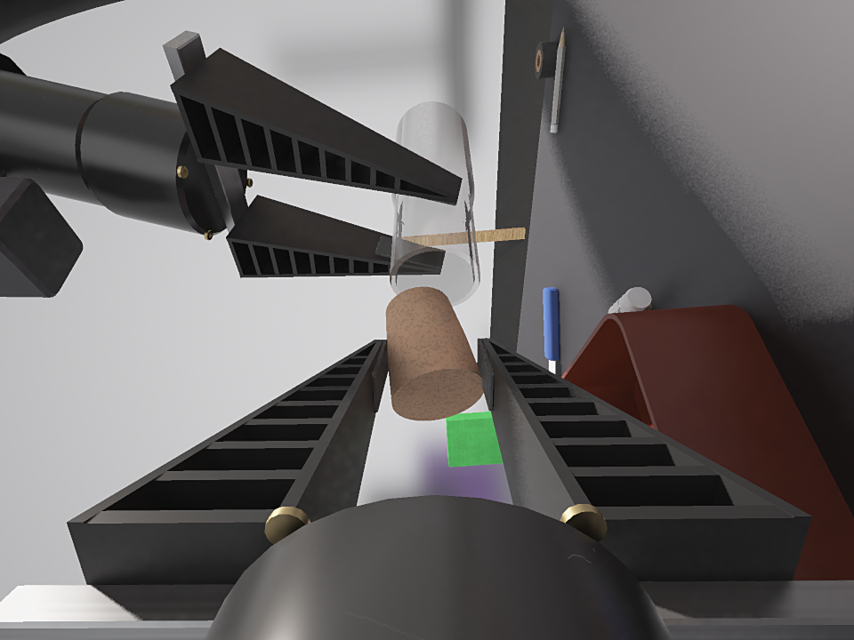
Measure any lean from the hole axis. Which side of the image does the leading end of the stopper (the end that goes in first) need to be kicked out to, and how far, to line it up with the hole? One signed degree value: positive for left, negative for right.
-11°
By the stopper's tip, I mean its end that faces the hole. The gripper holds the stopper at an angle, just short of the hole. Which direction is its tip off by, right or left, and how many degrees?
Left, 11 degrees
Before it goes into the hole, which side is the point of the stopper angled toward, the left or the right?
It's angled toward the left.
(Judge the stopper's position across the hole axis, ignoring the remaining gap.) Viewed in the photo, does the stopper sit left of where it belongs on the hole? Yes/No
Yes
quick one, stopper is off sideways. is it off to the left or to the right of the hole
to the left
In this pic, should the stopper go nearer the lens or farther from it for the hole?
Nearer
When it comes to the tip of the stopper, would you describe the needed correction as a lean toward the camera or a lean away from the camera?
Toward
